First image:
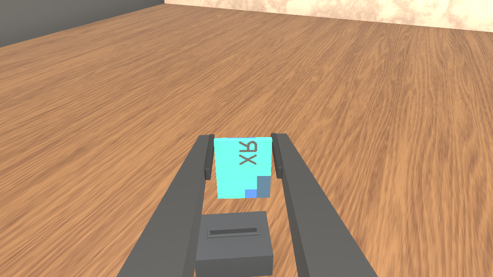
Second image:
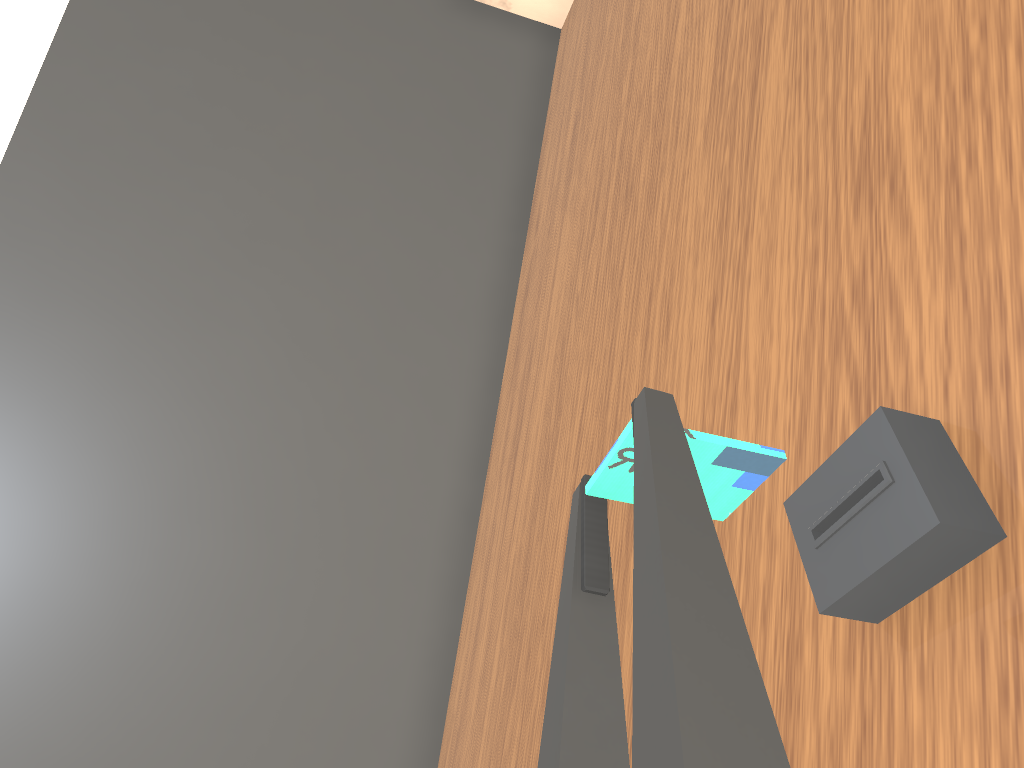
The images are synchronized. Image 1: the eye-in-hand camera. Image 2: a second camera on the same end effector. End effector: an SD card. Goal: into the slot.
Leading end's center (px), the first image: (243, 196)
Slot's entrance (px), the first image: (233, 231)
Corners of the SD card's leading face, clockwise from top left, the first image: (218, 195), (269, 194), (269, 197), (217, 199)
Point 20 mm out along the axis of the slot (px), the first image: (232, 202)
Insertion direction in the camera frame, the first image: [0.01, 0.85, 0.53]
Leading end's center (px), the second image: (752, 488)
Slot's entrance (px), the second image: (845, 506)
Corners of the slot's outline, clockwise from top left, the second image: (811, 530), (879, 468), (884, 479), (814, 540)
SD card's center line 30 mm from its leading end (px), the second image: (616, 459)
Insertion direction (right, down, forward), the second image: [0.96, 0.21, 0.19]
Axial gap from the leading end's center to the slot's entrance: 28 mm
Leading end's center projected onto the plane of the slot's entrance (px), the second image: (869, 512)
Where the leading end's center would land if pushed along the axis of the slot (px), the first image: (244, 238)
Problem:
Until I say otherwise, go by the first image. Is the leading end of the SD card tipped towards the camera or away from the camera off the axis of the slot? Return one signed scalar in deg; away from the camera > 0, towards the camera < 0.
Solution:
0
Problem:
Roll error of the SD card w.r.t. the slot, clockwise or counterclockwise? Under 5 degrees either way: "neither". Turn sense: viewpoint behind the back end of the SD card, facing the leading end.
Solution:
neither
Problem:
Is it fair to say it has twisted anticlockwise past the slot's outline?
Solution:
No
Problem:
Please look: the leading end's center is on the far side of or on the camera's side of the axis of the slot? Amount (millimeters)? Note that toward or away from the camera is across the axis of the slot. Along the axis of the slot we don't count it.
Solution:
Camera's side, 5 mm
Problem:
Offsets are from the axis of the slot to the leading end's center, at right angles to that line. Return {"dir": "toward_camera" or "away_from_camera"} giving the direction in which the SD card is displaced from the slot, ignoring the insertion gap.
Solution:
{"dir": "toward_camera"}
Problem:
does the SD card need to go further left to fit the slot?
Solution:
yes
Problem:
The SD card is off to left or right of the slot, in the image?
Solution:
Right
